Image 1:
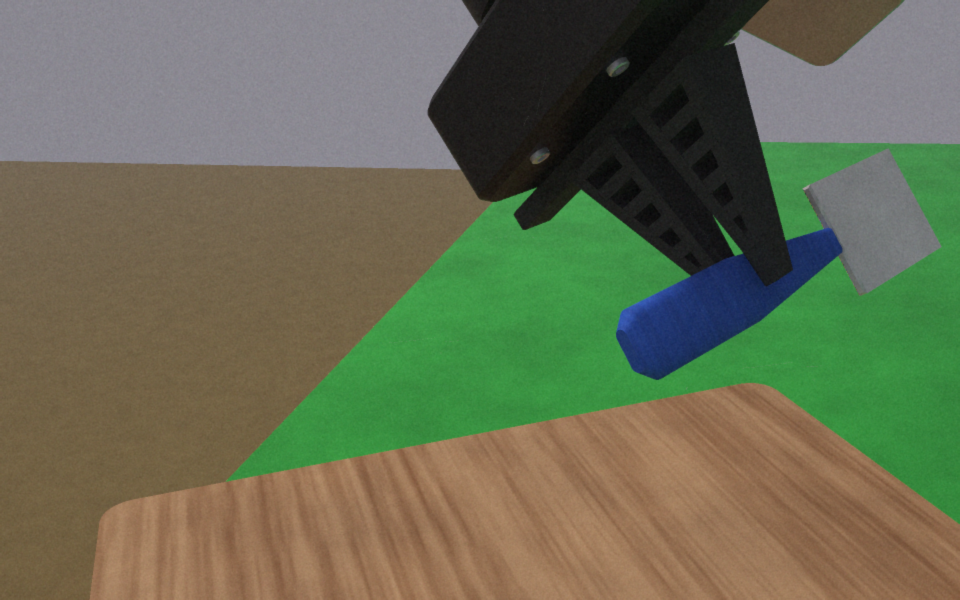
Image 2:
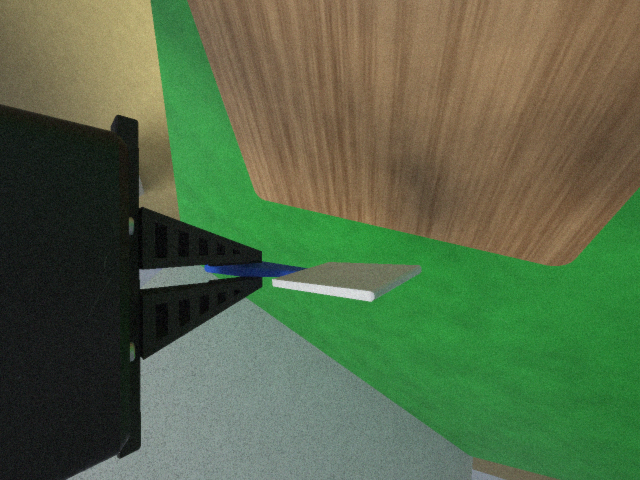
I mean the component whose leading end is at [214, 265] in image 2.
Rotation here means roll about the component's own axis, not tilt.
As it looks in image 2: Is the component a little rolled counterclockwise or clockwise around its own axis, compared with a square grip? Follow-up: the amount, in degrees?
Counterclockwise, 7.6°
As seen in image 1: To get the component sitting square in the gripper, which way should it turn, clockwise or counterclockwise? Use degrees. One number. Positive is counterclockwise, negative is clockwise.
7.6
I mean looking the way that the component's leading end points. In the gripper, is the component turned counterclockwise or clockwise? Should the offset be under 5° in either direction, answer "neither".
Counterclockwise
